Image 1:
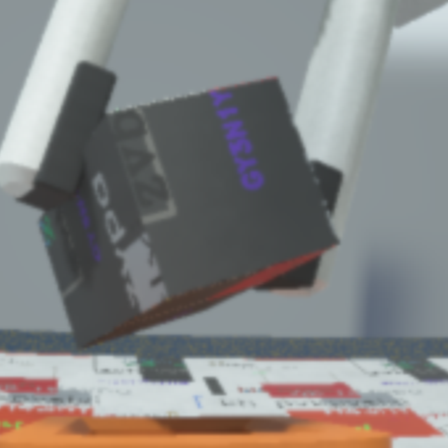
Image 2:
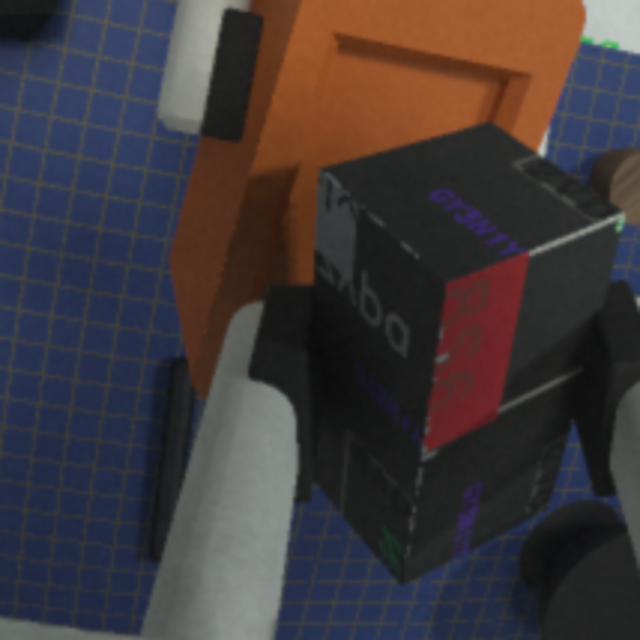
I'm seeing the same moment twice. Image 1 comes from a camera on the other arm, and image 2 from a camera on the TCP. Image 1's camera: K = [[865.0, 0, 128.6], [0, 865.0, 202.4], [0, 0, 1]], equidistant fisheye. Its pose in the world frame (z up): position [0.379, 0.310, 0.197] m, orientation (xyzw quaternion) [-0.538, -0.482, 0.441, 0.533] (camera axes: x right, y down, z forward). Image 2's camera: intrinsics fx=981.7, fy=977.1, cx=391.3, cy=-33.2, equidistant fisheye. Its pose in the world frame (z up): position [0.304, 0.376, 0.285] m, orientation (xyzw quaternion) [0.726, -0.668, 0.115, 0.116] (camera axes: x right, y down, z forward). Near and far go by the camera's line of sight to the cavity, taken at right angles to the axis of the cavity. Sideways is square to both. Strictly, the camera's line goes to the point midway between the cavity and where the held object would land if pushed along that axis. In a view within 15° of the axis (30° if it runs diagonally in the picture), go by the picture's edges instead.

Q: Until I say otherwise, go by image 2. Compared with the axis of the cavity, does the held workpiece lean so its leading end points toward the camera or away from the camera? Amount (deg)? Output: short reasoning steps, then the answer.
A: If it were straight, the held workpiece would be seen about 40° from end-on
It's seen about 53° from end-on
Its back end leans 53 - 40 = 13° away from the camera, so its leading end points toward the camera
=> Toward, 13°
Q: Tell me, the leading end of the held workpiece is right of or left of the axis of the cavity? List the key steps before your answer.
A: Leading end at (392, 309), cavity at (374, 234)
Gap along the axis ≈ 16.2 mm
Pushed straight in, it lands at (357, 242)
Its miss has a component of 19.7 px left
Scale that way ≈ 7.39 px/mm
Offset = 19.7 / 7.39 = 2.7 mm
=> Left
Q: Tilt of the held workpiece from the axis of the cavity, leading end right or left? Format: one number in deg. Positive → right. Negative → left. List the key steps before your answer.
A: Leading end at (392, 309)
20 mm back along its center line: (495, 408)
If it were straight, that would be at (447, 413)
The difference has a component of 44.4 px right
At about 9.37 px/mm, that's 44.4 / 9.37 = 4.7 mm
Its back end leans asin(4.7 / 20) = 14° that way, so its leading end points left
=> -14
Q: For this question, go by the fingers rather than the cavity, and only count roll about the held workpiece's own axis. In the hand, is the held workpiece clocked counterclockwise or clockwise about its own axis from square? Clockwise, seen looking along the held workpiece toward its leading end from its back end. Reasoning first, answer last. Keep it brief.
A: Across its leading end, its midline runs from (310, 338) to (466, 281)
Square in the fingers, that would run from (310, 345) to (467, 275)
So it's rolled about 5° clockwise
=> Clockwise
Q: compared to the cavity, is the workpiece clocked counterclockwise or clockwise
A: counterclockwise
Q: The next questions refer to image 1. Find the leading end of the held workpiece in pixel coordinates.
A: (190, 306)
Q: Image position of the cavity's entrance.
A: (176, 424)
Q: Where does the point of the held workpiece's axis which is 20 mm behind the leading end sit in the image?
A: (145, 172)
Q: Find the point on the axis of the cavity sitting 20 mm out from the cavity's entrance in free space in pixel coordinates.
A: (175, 277)
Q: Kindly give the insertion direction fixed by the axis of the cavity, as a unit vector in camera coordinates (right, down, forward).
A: [0.00, 0.98, -0.21]
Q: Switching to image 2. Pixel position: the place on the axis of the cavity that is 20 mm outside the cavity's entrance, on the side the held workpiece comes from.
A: (421, 317)
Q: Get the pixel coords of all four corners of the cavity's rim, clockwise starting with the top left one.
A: (342, 49), (515, 85), (401, 380), (242, 367)
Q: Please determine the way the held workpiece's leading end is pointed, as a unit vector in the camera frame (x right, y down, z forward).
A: [-0.56, -0.32, 0.76]
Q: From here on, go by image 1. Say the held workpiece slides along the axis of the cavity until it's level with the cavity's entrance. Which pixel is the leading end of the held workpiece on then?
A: (191, 423)
